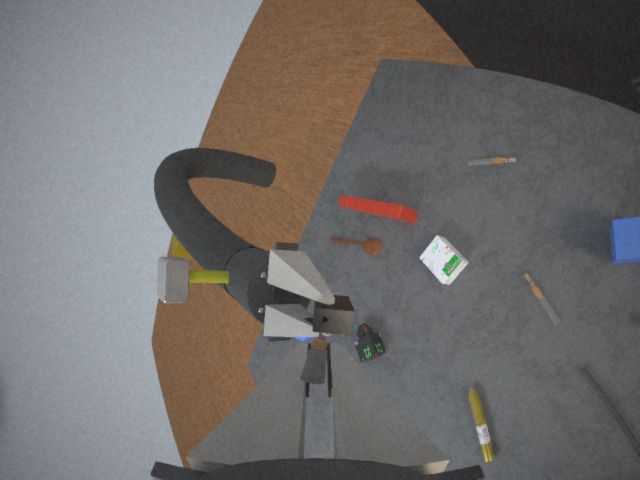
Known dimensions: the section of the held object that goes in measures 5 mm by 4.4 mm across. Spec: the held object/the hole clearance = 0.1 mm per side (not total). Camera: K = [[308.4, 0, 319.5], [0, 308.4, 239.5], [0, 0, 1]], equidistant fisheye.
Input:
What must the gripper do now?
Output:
Tilt the held object's rear end 2.4° to the right and 7.0° further from the camera, pivoting on its leading end. Twist it 3.8° anticlockwise, as seen from its rear end. Shift the held object 3 mm to the right and 3 mm further from the camera. Then push it straight in.
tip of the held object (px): (321, 335)
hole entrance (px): (325, 319)
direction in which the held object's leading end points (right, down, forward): [0.05, 0.09, 0.99]
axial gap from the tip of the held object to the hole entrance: 42 mm
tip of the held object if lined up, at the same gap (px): (326, 340)
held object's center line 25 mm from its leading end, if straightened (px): (321, 352)
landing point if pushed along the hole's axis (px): (321, 316)
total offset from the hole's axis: 4 mm
